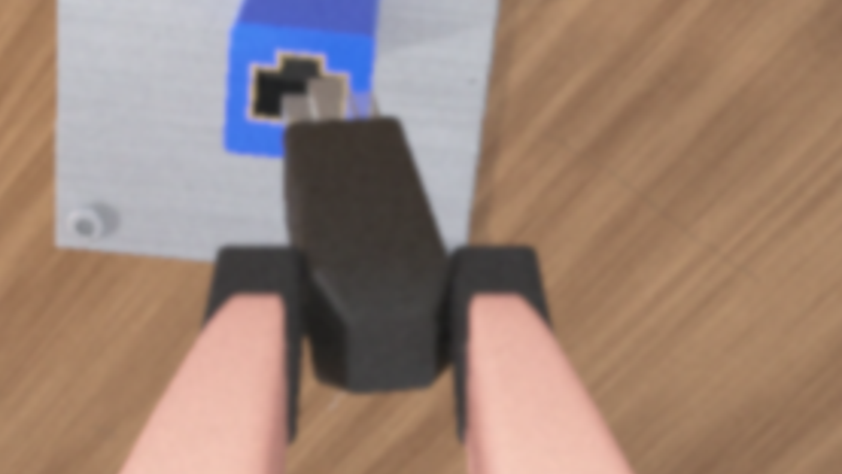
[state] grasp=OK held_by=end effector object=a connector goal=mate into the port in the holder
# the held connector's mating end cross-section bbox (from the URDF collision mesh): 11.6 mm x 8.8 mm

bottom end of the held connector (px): (327, 116)
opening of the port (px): (298, 96)
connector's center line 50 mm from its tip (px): (384, 331)
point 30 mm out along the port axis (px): (277, 189)
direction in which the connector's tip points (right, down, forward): [-0.14, -0.49, 0.86]
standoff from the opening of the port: 7.9 mm
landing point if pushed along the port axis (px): (331, 94)
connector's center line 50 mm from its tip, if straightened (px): (296, 302)

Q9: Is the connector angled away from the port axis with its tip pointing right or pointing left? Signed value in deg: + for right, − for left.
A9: -11

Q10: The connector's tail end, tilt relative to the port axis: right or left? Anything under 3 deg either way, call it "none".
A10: right

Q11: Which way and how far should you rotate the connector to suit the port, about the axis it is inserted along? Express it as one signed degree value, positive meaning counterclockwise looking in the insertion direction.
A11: -5°

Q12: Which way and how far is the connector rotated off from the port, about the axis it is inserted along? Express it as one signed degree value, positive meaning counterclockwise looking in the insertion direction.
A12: +5°

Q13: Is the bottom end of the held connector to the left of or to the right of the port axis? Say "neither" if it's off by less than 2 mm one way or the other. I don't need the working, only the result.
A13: right

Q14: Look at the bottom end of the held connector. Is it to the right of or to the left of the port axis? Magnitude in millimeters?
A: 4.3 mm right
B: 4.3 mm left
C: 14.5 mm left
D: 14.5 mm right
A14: A

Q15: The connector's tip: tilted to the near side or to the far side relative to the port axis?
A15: near side

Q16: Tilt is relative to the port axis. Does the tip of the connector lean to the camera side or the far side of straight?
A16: It leans to the camera side, by 2°.

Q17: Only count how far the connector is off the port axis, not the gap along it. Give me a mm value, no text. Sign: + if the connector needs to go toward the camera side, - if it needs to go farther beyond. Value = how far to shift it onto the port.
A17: -1.3
